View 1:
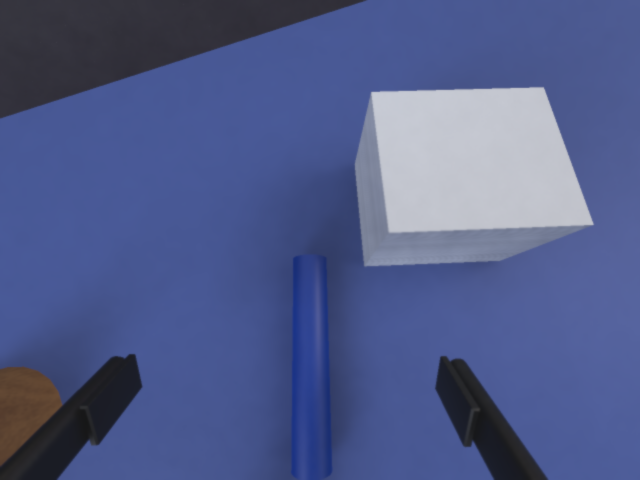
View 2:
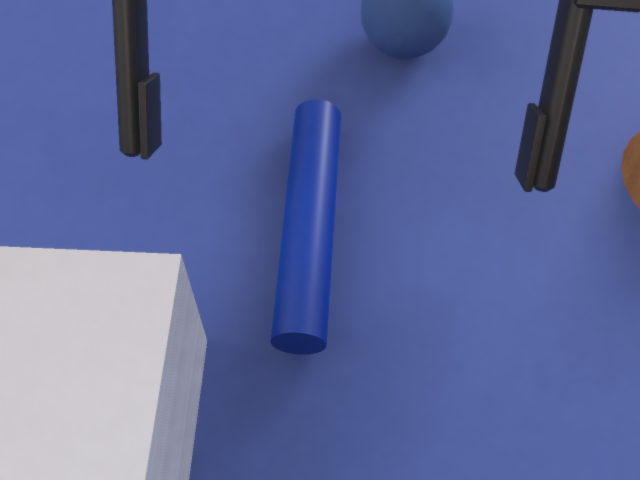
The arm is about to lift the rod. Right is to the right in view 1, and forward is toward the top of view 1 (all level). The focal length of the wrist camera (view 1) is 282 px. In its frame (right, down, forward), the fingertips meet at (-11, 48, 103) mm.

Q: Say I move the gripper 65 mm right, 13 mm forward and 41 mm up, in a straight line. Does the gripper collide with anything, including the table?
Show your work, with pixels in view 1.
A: Path of the gripper's tip: (289, 371) to (543, 336)
Height above the table: 30 mm to 71 mm
Nothing is in the way.
Answer: No.

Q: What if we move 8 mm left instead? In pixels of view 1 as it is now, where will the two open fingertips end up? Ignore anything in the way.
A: (116, 370) and (414, 372)

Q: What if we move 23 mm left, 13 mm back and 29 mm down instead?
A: (121, 393) and (363, 394)

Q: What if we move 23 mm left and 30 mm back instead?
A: (52, 470) and (380, 471)
